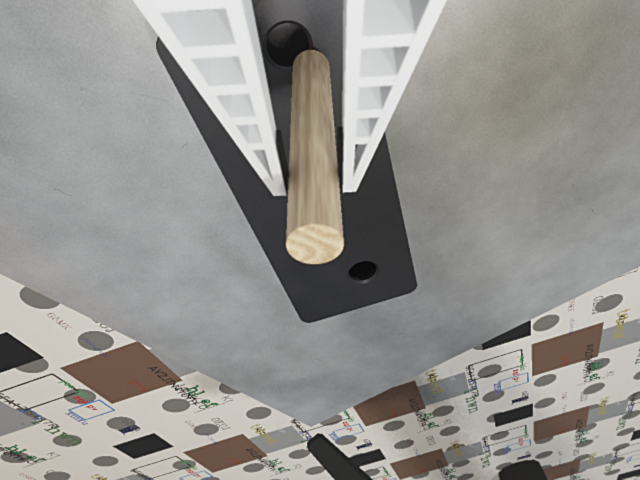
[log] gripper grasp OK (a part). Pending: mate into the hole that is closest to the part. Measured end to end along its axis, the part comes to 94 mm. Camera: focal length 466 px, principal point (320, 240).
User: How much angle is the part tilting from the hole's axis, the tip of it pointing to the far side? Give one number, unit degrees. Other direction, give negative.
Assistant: -1
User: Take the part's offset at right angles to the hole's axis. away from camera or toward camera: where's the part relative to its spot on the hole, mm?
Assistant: away from camera, 9 mm
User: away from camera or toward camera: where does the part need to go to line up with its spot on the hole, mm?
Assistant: toward camera, 9 mm
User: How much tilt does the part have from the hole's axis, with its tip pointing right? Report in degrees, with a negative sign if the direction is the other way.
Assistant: 8
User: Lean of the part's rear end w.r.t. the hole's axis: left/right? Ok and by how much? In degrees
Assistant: 8° left
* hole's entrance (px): (288, 46)
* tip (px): (311, 67)
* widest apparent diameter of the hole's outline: 44 px
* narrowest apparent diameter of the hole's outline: 43 px
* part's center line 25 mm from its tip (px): (311, 100)
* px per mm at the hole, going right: 2.6
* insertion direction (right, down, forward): [-0.15, -0.67, 0.73]
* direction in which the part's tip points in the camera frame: [-0.02, -0.72, 0.70]
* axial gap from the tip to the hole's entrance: 5 mm
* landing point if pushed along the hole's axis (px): (309, 63)
